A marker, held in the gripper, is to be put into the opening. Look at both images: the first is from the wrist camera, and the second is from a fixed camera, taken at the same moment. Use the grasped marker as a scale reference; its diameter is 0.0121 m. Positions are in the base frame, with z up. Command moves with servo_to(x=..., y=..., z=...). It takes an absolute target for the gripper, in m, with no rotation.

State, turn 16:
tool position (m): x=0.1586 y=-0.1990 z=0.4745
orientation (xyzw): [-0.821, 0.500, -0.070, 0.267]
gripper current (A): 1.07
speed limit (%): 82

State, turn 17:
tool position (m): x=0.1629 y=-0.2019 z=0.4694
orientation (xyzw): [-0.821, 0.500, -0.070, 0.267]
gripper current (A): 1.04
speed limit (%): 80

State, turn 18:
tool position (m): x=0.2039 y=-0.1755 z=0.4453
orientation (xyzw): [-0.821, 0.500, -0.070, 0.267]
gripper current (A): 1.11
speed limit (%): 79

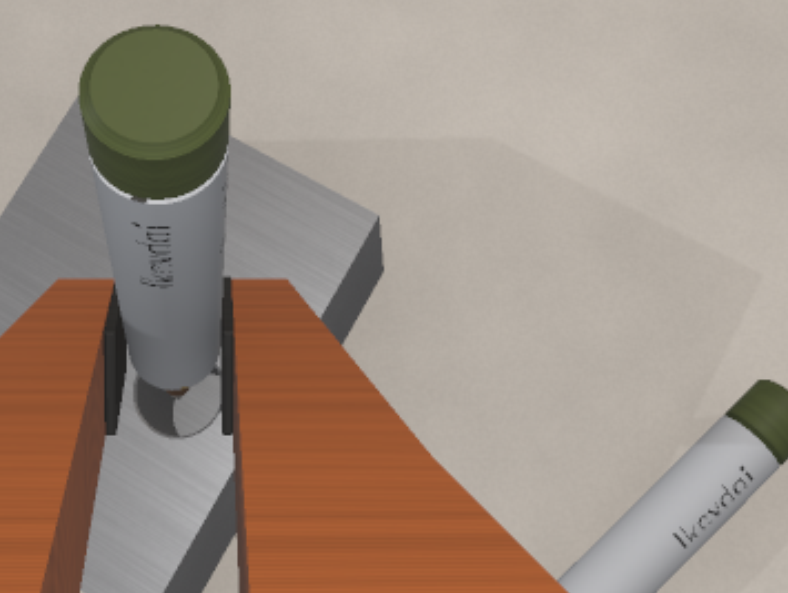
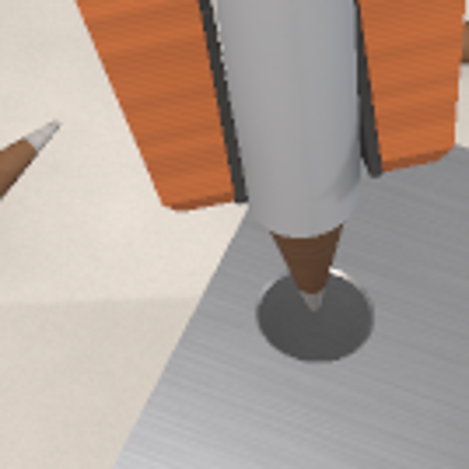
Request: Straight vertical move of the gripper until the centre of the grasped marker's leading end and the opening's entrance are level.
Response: servo_to(x=0.2039, y=-0.1755, z=0.4450)
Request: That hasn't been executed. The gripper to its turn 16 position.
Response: servo_to(x=0.1586, y=-0.1990, z=0.4745)
